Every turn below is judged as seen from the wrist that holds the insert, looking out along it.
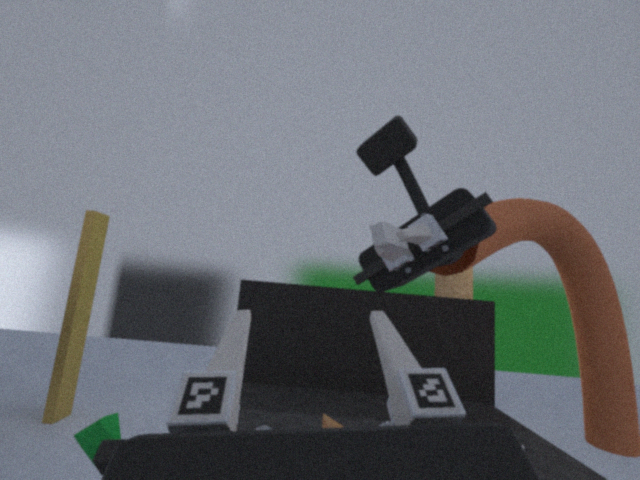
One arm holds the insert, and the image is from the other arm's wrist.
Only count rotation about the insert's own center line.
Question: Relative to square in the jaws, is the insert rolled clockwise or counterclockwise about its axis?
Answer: counterclockwise

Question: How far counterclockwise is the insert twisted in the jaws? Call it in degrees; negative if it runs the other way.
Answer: 16
